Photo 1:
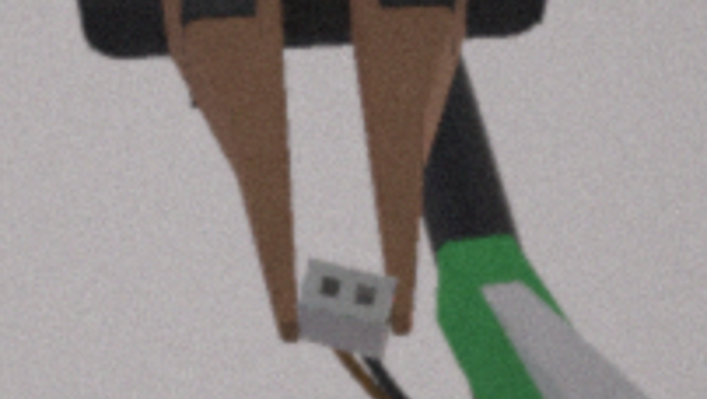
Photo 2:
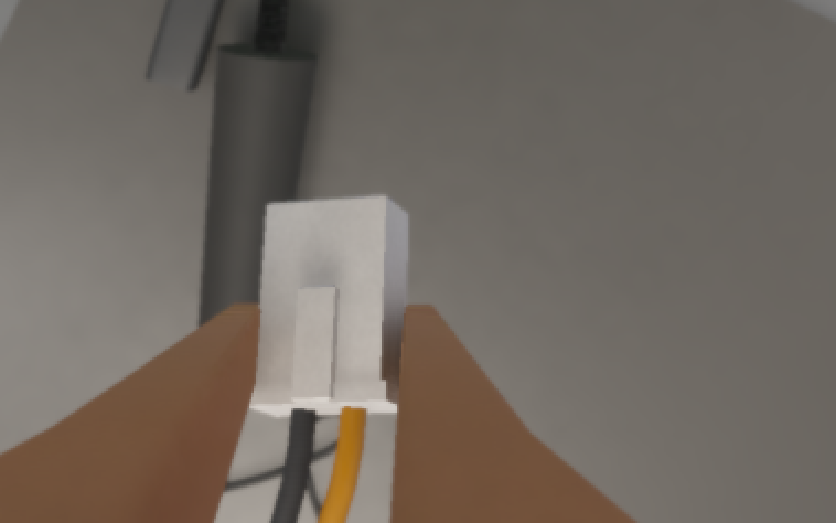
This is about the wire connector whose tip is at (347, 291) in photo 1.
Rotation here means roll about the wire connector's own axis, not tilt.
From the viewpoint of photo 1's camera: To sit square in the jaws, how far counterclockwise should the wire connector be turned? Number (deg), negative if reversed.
18
